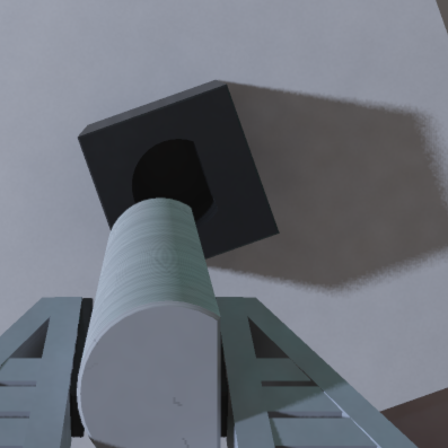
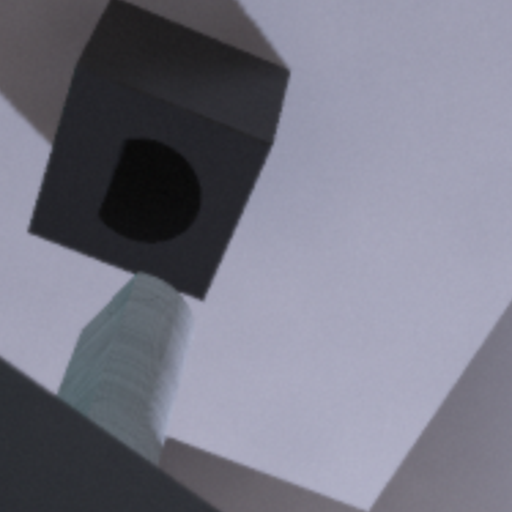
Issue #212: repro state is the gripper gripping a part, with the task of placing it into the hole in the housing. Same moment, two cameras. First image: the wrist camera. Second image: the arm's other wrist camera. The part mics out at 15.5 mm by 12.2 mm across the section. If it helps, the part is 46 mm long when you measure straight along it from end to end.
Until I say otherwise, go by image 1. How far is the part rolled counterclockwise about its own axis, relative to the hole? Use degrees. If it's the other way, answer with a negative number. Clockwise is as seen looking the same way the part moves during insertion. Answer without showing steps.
-20

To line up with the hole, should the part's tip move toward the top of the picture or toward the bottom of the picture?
up

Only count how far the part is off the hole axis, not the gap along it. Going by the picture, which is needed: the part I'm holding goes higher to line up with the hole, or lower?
higher
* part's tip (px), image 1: (160, 250)
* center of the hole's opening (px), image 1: (178, 185)
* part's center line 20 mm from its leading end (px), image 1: (162, 294)
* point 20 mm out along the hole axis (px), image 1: (183, 207)
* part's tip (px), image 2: (136, 320)
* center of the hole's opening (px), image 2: (143, 192)
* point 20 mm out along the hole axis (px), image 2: (116, 265)
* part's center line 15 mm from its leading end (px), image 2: (112, 391)
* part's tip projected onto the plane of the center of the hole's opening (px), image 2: (178, 192)
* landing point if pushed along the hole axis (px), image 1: (157, 205)
